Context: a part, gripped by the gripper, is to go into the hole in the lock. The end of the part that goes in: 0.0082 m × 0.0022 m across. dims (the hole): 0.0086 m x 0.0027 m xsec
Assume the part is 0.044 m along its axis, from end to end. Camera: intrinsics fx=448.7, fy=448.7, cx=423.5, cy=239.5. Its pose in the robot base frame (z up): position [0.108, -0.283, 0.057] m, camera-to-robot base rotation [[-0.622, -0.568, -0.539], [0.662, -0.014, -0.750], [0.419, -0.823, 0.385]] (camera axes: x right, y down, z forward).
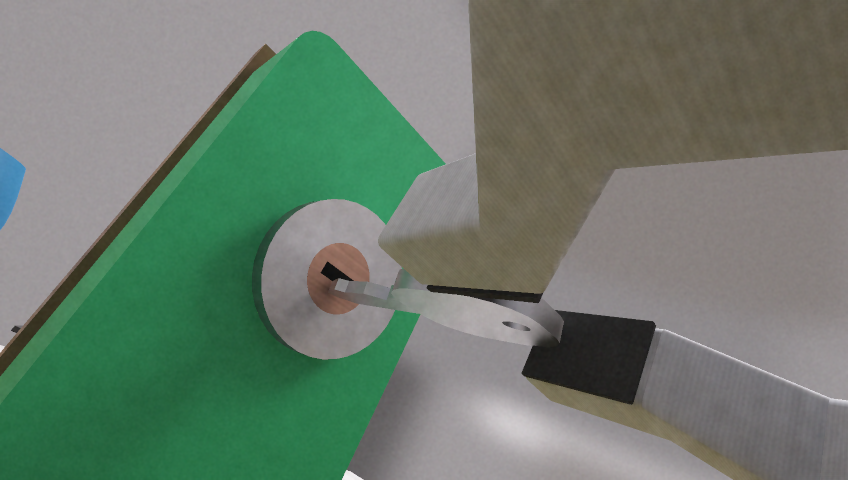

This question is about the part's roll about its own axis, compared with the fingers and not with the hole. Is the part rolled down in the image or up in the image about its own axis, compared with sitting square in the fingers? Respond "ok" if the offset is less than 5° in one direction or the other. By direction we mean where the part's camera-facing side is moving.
down
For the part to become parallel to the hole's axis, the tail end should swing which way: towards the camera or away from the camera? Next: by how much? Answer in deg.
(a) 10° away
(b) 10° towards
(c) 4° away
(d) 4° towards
b
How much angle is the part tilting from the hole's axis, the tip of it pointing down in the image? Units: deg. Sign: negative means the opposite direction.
0
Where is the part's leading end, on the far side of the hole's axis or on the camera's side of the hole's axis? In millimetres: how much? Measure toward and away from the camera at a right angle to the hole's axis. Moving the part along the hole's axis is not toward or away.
1 mm to the camera's side
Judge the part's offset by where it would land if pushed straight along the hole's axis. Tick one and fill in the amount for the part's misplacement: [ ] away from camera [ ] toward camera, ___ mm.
Toward camera, 1 mm
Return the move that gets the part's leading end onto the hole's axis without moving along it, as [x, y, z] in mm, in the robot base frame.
[-0.2, 0.0, 2.5]
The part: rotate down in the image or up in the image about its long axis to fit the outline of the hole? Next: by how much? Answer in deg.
8° up
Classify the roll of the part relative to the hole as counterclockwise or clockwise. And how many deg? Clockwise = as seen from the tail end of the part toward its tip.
8° counterclockwise
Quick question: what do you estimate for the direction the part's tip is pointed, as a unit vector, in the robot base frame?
[0.17, -0.98, -0.07]
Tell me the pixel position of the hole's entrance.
(339,278)
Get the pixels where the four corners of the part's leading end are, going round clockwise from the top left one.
(332,281), (340,286), (336,296), (327,292)
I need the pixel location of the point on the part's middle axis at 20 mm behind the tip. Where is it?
(413,300)
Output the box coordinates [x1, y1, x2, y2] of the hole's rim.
[320, 261, 358, 295]
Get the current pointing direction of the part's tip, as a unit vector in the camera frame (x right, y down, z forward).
[-0.78, -0.02, 0.62]
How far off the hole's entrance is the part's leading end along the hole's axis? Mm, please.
1 mm
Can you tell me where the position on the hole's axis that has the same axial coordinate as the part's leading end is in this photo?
(341,278)
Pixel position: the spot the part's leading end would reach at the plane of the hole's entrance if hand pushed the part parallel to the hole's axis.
(332,289)
